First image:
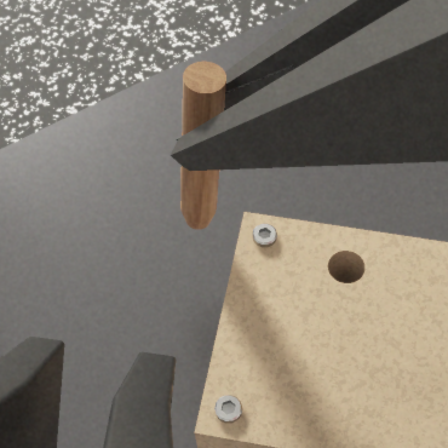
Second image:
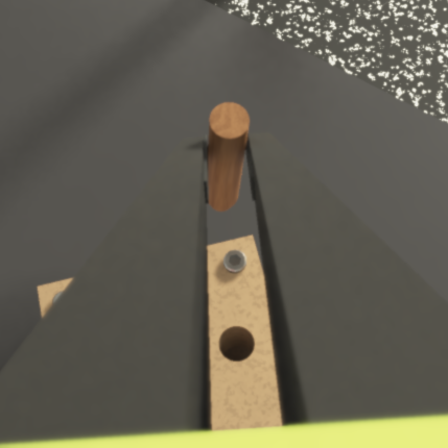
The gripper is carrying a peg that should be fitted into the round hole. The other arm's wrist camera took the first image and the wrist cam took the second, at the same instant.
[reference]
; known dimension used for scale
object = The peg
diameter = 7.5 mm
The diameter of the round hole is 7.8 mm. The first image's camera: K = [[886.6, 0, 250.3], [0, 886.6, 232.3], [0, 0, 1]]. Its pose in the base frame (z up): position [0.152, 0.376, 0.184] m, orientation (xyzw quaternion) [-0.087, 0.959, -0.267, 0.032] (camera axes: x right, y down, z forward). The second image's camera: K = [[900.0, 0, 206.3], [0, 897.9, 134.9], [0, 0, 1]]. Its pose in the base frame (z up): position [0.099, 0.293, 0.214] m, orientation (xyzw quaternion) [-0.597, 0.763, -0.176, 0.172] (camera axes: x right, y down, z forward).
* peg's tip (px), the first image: (198, 219)
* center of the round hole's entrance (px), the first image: (346, 266)
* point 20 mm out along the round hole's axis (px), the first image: (354, 215)
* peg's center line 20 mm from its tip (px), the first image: (200, 161)
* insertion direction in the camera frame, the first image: [0.01, 0.52, 0.86]
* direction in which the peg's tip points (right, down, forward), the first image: [-0.08, 0.55, 0.83]
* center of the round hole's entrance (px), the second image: (236, 343)
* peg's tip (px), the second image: (221, 201)
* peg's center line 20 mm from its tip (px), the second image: (224, 168)
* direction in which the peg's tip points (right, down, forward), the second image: [-0.02, 0.42, 0.91]
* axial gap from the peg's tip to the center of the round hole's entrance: 2.5 mm
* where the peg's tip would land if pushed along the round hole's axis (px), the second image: (221, 205)
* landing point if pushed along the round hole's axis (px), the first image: (198, 225)
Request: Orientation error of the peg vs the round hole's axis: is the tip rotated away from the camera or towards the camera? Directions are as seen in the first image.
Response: towards
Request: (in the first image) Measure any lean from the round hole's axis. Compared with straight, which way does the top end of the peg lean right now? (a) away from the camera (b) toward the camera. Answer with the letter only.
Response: a
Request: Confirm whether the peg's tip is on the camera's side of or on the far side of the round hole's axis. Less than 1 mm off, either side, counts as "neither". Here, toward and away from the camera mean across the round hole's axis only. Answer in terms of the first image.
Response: far side
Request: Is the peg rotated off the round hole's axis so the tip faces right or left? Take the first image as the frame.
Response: left
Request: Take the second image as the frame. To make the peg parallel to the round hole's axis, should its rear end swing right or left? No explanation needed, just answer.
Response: left
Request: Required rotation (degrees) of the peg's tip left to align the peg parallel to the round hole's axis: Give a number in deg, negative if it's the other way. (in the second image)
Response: -4
